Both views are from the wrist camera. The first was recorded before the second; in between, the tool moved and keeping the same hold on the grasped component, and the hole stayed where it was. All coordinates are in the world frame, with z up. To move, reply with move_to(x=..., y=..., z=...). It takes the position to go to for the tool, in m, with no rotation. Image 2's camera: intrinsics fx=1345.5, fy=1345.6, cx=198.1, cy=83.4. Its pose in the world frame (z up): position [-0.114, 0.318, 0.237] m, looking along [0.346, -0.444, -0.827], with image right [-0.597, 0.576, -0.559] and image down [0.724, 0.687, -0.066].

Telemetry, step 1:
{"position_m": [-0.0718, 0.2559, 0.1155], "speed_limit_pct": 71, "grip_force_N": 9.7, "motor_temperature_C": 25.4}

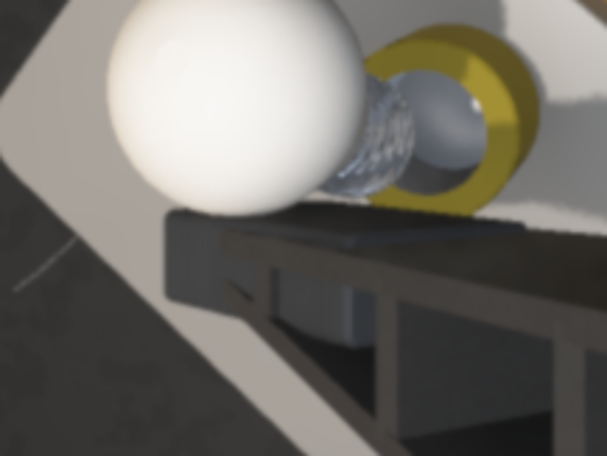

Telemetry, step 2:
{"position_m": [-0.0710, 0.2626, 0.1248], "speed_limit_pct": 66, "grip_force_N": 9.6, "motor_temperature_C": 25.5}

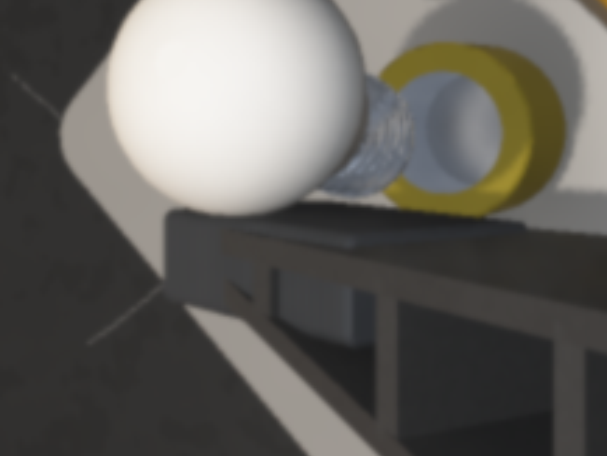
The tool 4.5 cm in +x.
move_to(x=-0.0260, y=0.2626, z=0.1248)
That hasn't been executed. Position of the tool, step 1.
[-0.0718, 0.2559, 0.1155]
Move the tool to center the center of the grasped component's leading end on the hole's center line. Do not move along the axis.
move_to(x=-0.0737, y=0.2651, z=0.1246)
